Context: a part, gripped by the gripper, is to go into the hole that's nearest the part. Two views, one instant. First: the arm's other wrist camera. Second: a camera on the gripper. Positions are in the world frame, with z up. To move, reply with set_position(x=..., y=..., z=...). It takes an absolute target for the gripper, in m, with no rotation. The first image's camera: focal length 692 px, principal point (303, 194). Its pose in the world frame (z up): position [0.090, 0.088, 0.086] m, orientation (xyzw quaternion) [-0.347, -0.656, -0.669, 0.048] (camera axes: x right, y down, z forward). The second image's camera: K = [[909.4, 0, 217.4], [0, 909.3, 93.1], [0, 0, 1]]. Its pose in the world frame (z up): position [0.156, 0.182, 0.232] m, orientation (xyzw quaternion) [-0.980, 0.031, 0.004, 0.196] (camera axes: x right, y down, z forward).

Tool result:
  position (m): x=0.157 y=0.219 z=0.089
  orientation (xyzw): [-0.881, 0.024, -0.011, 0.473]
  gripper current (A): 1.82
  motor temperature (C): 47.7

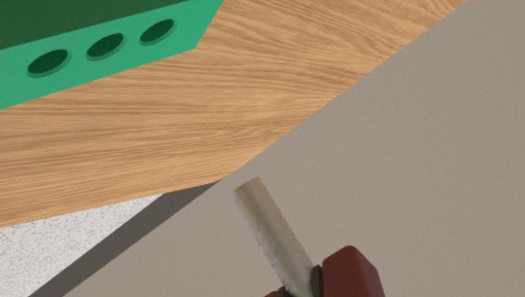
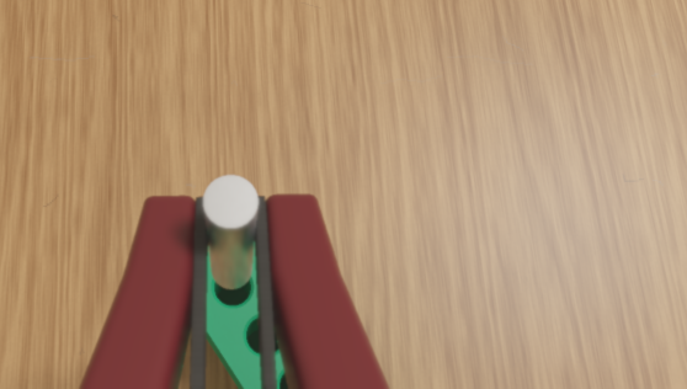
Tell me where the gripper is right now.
x=0.157 y=0.219 z=0.089
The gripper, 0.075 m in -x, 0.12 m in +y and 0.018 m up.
set_position(x=0.082, y=0.339, z=0.107)
